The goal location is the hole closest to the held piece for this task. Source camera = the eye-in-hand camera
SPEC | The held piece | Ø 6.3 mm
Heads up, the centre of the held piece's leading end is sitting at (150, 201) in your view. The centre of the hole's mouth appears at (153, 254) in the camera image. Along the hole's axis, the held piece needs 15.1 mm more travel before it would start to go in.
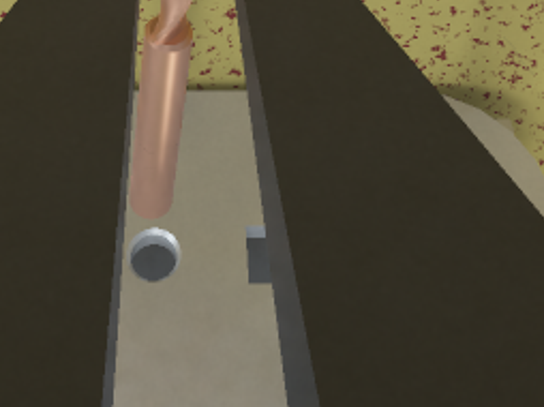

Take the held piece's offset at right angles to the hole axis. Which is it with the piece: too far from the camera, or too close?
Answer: Too close to the camera, 0.9 mm.

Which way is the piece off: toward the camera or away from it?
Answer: Toward the camera, 0.9 mm.

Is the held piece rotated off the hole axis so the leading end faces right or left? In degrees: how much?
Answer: Left, 3.6°

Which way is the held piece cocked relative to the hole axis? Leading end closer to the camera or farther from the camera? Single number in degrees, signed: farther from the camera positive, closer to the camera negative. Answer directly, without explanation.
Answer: -1.1

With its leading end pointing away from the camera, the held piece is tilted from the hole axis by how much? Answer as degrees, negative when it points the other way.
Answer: -1.1
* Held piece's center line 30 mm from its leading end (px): (165, 60)
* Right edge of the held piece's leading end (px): (167, 201)
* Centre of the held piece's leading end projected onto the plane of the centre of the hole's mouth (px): (150, 260)
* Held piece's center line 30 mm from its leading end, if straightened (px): (151, 63)
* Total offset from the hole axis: 1.0 mm
